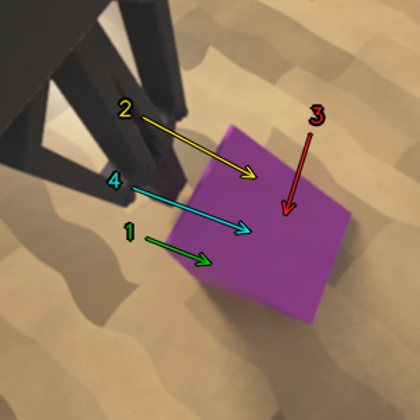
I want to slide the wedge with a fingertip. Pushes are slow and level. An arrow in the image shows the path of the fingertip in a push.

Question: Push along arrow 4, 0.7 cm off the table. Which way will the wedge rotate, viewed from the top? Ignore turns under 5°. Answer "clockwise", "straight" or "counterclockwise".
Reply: straight
